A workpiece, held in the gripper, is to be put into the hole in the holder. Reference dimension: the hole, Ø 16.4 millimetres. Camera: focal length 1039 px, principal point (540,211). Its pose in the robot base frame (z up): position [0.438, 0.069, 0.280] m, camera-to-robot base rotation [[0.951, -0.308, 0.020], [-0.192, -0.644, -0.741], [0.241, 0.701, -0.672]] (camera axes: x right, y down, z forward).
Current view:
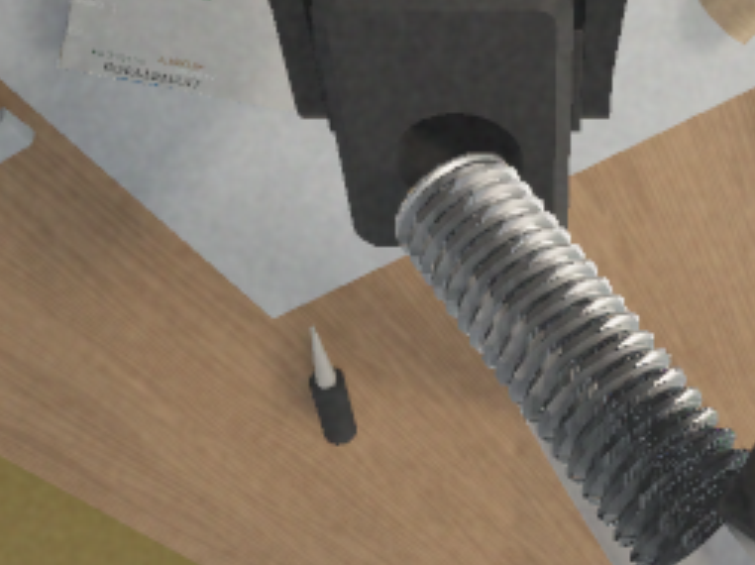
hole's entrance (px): (458,161)
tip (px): (450,200)
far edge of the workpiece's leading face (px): (446,239)
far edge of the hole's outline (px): (455,205)
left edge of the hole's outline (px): (394,156)
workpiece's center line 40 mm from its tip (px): (665,473)
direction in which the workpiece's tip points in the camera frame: [-0.56, -0.67, 0.48]
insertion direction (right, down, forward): [0.00, -0.73, 0.68]
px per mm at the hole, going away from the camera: 5.6
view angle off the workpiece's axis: 57°
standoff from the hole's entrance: 11.3 mm
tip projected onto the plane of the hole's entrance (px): (456,133)
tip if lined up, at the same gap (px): (453,227)

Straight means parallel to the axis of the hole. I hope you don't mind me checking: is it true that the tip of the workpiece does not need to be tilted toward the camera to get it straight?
Yes

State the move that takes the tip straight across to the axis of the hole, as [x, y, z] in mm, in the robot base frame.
[-0.9, -4.7, -0.1]

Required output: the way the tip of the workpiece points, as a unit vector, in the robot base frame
[-0.32, 0.18, -0.93]

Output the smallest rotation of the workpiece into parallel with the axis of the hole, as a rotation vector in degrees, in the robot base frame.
[-13, -33, -2]

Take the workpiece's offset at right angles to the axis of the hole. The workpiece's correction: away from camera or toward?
Away from the camera.

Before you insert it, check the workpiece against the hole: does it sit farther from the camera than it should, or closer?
Closer

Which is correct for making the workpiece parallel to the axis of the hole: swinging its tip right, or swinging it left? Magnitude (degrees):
right, 35°

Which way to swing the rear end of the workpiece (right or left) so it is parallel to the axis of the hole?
left
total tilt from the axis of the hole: 35°
